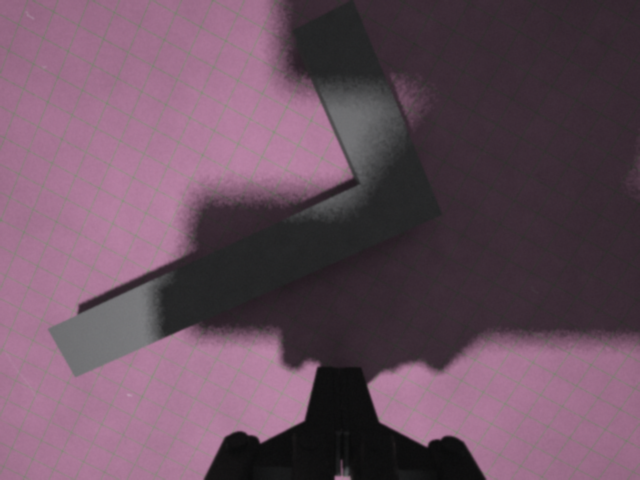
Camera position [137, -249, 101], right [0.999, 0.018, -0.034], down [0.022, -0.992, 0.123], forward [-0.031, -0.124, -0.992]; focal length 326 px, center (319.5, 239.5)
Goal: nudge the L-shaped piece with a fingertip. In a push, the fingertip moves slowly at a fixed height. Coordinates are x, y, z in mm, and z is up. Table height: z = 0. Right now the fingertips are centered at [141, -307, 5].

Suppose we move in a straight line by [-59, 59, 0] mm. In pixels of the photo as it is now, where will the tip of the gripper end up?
[148, 190]

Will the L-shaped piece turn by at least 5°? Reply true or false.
true

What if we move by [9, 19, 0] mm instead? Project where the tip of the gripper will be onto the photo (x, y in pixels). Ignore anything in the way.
[370, 325]

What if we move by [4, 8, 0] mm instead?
[353, 358]

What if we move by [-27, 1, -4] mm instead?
[258, 369]
